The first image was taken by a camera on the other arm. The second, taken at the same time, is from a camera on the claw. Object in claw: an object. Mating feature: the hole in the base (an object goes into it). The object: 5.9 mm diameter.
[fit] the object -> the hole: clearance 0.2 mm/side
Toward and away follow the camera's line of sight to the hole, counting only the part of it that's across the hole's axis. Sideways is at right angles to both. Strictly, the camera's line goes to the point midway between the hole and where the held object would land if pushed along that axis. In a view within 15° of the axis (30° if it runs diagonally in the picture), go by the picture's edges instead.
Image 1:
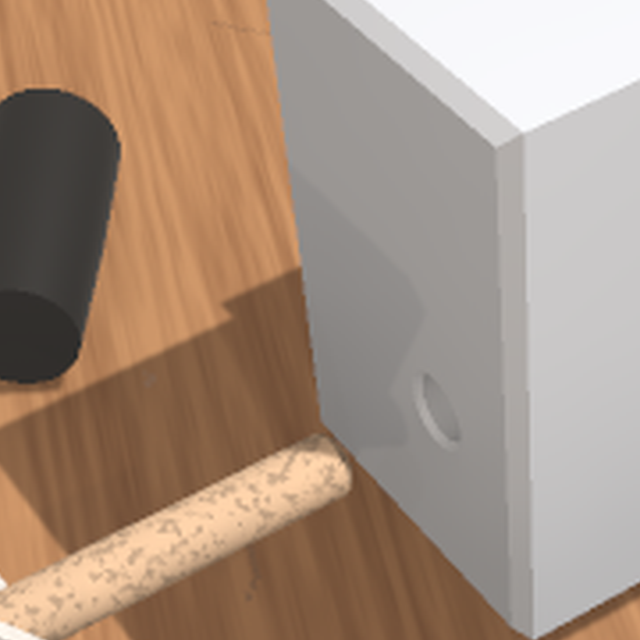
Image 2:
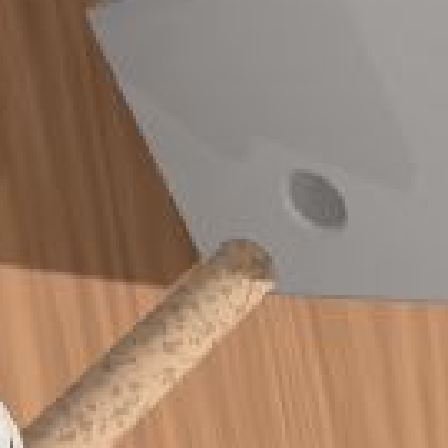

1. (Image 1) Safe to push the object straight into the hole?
Yes. It's lined up and straight, so slide it straight in.
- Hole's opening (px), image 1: (436, 411)
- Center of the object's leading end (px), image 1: (340, 459)
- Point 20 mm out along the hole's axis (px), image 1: (237, 511)
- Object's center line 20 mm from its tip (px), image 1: (134, 563)
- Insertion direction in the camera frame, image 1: [0.84, -0.46, 0.30]
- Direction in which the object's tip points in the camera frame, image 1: [0.84, -0.46, 0.30]
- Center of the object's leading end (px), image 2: (254, 259)
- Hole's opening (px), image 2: (312, 203)
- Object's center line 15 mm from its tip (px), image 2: (154, 355)
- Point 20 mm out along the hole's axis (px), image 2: (188, 321)
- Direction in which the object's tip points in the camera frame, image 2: [0.69, -0.49, 0.53]
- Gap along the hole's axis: 10 mm
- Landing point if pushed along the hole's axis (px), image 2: (313, 203)
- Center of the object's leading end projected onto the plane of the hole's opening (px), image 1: (436, 411)
